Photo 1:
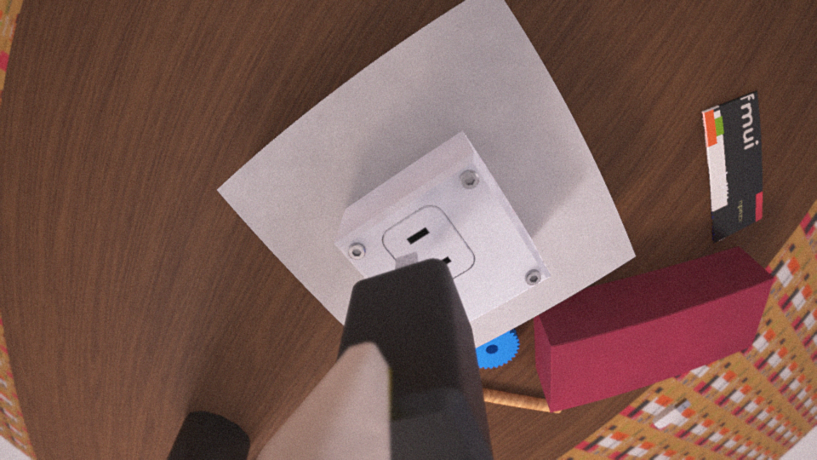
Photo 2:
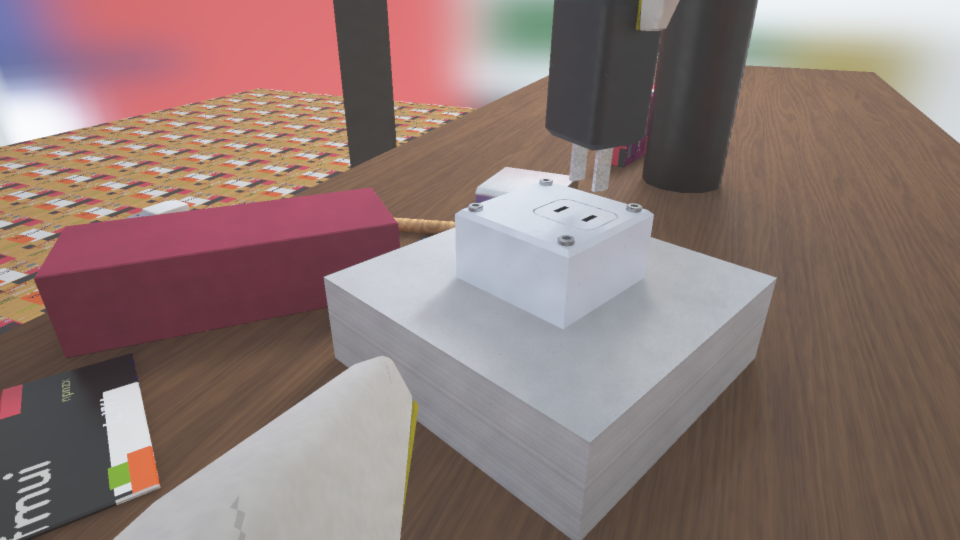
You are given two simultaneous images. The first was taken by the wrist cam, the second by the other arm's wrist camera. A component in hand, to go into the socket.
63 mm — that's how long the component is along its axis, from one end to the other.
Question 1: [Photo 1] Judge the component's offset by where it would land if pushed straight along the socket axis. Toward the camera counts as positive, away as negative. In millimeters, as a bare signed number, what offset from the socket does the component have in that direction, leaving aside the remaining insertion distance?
-1.9

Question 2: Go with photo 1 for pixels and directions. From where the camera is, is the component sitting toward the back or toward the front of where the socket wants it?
back

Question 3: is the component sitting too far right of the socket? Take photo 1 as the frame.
no

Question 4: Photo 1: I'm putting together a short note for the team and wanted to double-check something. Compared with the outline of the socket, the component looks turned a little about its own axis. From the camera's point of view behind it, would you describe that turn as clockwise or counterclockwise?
Clockwise

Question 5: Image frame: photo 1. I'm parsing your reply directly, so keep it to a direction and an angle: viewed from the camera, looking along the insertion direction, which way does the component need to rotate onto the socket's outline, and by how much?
counterclockwise 14°

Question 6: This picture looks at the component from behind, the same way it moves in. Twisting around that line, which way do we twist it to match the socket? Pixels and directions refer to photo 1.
Counterclockwise.
